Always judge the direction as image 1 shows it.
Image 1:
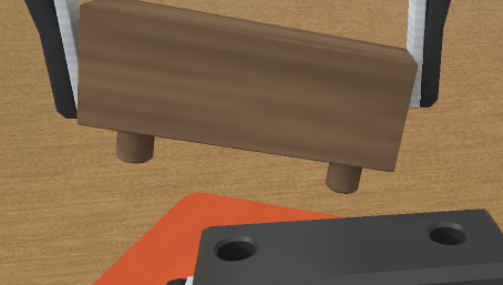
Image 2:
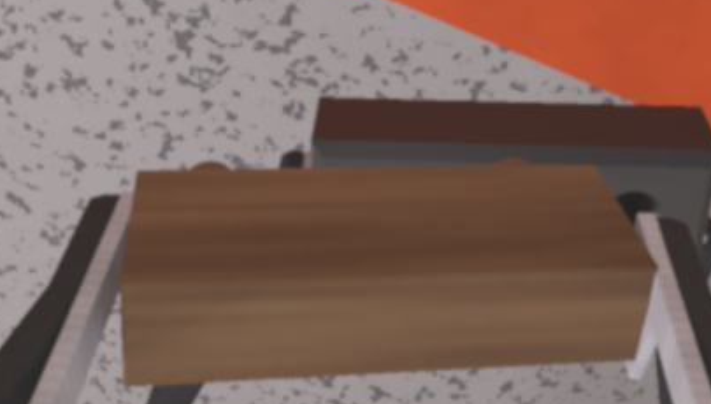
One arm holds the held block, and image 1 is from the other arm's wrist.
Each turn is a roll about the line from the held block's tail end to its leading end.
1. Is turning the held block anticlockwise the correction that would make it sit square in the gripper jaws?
yes
